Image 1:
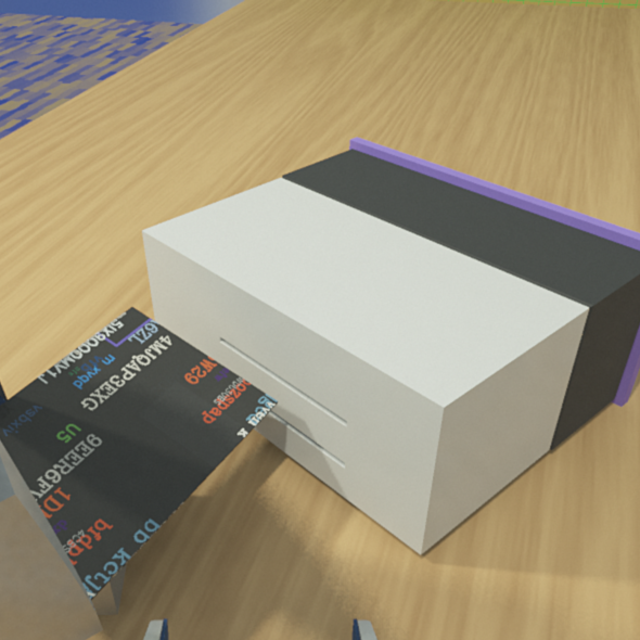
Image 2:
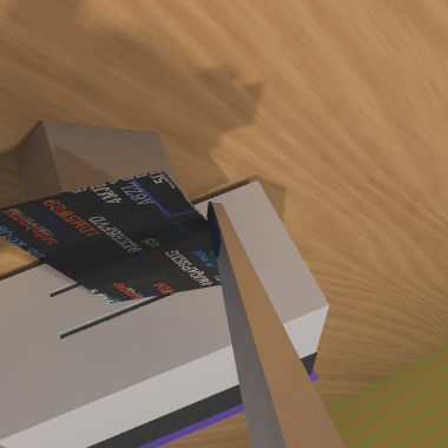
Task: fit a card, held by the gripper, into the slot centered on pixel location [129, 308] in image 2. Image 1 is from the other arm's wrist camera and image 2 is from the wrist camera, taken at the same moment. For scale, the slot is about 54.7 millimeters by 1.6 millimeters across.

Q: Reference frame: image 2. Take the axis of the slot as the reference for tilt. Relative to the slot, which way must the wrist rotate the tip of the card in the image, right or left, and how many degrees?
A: Left, 15 degrees
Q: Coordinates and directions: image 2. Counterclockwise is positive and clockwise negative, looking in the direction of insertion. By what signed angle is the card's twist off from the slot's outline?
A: -17°
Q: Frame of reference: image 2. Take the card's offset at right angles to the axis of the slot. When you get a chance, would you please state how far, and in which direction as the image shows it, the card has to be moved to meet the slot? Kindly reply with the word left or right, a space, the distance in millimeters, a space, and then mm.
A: left 19 mm
